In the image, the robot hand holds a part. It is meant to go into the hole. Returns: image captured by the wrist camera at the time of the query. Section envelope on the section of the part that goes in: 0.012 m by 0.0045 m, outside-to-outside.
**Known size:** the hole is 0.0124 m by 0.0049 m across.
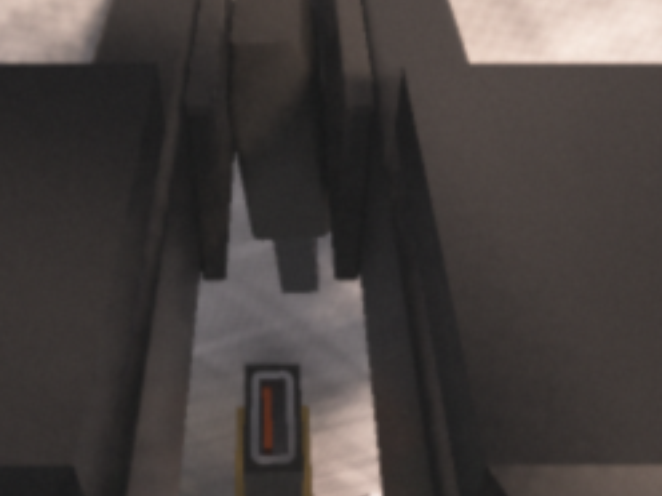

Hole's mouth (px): (272, 415)
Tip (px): (299, 250)
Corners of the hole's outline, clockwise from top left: (258, 378), (286, 377), (288, 455), (258, 455)
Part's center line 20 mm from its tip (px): (285, 142)
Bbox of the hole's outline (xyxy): [258, 377, 288, 455]
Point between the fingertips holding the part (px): (280, 36)
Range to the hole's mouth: 14.2 cm
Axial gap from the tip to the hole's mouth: 51.0 mm
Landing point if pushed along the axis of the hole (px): (293, 412)
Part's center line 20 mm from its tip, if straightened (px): (303, 148)

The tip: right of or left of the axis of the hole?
Right

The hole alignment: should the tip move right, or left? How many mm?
3.6 mm left

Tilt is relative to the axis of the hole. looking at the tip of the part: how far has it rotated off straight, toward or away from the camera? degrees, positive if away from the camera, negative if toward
-2.4°

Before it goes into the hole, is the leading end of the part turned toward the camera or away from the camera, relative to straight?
toward

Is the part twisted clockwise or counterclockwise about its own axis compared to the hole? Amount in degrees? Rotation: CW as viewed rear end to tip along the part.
1.2 degrees clockwise

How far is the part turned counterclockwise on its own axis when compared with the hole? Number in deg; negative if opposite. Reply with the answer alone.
-1.2

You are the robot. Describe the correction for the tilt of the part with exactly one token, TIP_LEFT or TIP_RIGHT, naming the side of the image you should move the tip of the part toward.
TIP_LEFT

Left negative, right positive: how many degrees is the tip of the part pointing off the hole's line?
5.6°
